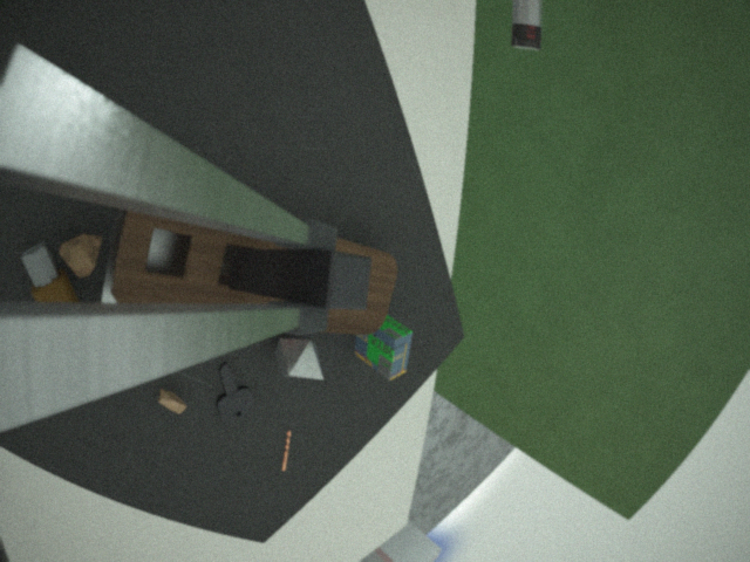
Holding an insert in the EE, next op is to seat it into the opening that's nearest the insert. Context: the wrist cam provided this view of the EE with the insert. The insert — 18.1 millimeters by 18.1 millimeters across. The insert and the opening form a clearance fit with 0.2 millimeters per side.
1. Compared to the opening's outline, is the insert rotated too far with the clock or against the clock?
against
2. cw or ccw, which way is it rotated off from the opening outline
ccw
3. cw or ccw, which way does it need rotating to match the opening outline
cw
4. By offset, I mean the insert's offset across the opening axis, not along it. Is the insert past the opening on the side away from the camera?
Yes
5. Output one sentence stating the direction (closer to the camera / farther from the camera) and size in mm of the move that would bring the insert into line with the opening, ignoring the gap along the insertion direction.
Move it 1.9 mm closer to the camera.
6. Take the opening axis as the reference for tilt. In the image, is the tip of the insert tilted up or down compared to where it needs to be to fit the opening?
down
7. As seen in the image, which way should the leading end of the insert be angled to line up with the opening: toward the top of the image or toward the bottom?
top
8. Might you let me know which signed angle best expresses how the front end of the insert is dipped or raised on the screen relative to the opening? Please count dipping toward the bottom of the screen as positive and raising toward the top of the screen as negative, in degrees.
+7°
